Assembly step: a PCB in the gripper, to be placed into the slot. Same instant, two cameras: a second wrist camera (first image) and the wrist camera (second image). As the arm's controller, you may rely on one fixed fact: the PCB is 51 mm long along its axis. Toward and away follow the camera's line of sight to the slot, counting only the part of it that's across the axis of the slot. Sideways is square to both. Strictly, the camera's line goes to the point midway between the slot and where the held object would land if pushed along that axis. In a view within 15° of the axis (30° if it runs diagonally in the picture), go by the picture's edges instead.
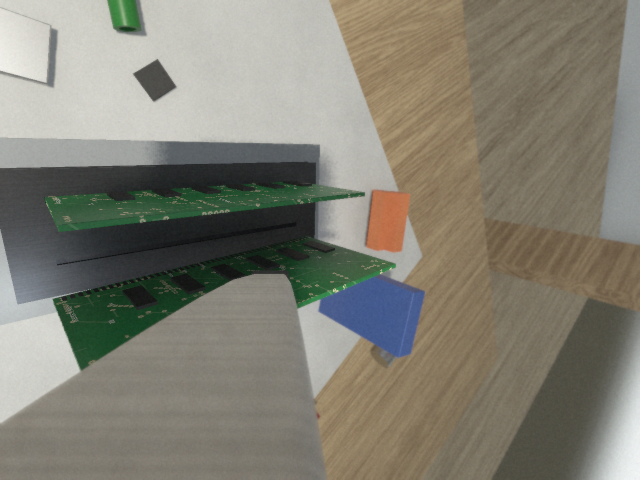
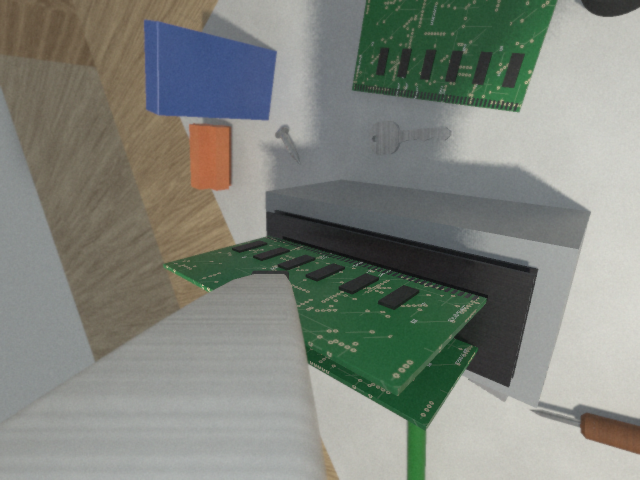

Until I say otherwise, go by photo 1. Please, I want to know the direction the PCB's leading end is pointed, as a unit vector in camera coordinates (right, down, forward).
[-0.68, -0.21, 0.71]
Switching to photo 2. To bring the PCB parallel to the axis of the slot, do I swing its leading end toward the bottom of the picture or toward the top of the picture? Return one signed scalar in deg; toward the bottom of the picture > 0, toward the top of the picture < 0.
-1
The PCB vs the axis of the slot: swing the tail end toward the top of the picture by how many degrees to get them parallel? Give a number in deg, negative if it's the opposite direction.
-1
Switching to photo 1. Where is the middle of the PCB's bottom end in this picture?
[209, 261]
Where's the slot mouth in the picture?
[202, 239]
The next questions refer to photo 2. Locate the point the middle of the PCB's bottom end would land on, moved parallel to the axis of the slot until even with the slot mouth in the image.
[371, 252]
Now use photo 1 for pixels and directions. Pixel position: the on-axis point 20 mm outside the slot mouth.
[223, 251]
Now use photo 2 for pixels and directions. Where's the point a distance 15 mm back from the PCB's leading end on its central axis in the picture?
[326, 272]
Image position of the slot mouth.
[364, 261]
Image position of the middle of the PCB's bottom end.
[352, 261]
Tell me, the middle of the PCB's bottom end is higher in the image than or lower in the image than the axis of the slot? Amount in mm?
higher, 2.3 mm
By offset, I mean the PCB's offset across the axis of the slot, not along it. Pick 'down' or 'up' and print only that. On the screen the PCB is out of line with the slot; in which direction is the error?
up
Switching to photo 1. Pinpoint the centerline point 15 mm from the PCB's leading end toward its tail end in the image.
[229, 272]
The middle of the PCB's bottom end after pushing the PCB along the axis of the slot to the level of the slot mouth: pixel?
[195, 252]
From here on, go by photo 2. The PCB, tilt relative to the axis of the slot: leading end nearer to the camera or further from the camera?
nearer
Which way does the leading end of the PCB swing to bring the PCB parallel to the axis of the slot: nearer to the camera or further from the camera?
further
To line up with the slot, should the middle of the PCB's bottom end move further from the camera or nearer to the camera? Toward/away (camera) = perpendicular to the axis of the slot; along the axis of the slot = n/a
further
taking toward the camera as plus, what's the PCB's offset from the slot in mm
+5.6 mm
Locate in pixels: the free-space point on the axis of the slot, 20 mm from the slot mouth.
[335, 275]
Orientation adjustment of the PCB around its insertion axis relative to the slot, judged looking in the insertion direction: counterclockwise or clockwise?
clockwise
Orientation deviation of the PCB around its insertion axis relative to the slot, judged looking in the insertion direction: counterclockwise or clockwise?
counterclockwise
